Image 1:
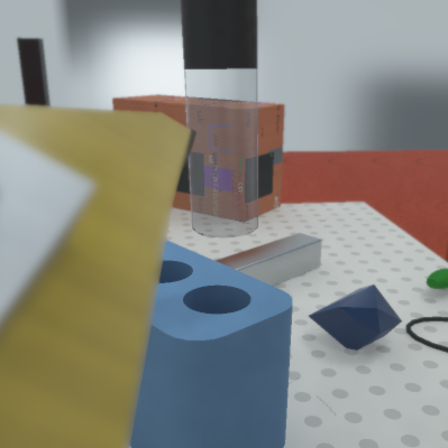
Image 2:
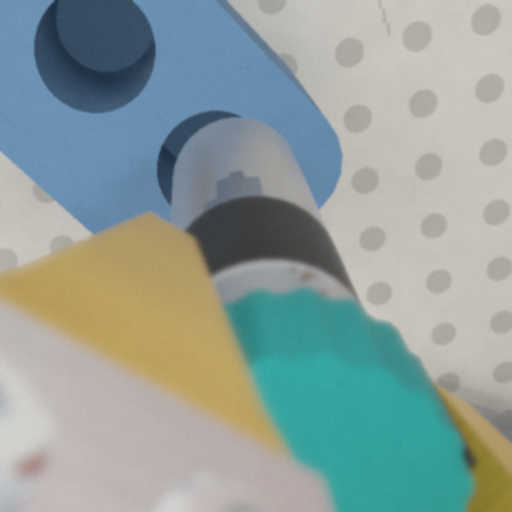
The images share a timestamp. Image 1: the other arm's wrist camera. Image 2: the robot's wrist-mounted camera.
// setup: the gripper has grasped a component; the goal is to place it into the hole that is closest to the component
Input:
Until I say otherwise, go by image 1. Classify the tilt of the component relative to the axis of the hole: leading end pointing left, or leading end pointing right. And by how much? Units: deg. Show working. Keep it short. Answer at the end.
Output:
Leading end at [225, 229]
50 mm back along its center line: [220, 64]
If it were straight, that would be at [225, 64]
The difference has a component of 5.1 px left
At about 3.45 px/mm, that's 5.1 / 3.45 = 1.5 mm
Its tail end leans asin(1.5 / 50) = 2° that way, so its leading end points right
Answer: 2° right
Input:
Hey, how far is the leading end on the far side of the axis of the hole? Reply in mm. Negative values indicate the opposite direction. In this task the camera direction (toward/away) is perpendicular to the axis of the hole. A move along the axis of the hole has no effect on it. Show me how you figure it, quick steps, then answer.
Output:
Image 1: leading end at [225, 229], hole at [217, 298]
Image 2: leading end at [235, 179], hole at [214, 169]
Let g be the gap along the axis, d the offset away from image 1's camera, and s the offset to the right in image 1
s ≈ 2.7 mm
In image 1 it looks 22.5 mm out along the axis: 0.91 g + 0.42 d = 22.5
In image 2 it looks 2.6 mm out along the axis: 0.27 g - 0.95 d + 0.12 s = 2.6
Solving: g = 22.8 mm, d = 4.1 mm
Answer: 4.1
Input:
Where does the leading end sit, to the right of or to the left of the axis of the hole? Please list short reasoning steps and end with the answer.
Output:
Leading end at [225, 229], hole at [217, 298]
Gap along the axis ≈ 22.9 mm
Pushed straight in, it lands at [225, 293]
Its miss has a component of 8.0 px right
Scale that way ≈ 2.99 px/mm
Offset = 8.0 / 2.99 = 2.7 mm
Answer: Right
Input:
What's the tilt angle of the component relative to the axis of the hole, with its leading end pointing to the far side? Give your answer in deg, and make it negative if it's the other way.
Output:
-2
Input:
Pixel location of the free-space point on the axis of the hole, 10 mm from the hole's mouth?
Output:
[217, 270]
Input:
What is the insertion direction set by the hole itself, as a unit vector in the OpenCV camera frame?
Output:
[-0.02, 0.93, 0.37]
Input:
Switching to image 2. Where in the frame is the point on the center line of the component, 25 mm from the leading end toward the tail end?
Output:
[243, 223]
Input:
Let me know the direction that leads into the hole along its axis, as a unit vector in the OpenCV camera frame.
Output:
[0.01, -0.47, 0.88]
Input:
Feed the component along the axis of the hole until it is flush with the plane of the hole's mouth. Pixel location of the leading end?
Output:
[226, 146]
